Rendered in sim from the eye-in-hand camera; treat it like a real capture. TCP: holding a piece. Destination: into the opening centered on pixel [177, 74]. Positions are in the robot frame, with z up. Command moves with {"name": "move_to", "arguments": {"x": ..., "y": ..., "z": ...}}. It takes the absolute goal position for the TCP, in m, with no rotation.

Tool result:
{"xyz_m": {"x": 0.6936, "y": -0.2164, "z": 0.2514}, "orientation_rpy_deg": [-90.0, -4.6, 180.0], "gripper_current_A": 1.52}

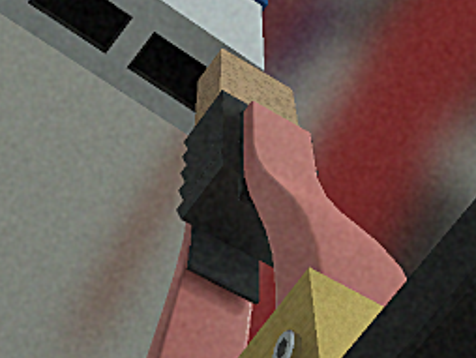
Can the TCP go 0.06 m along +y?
{"name": "move_to", "arguments": {"x": 0.6936, "y": -0.1564, "z": 0.2514}}
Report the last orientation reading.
[-90.0, -4.6, 180.0]
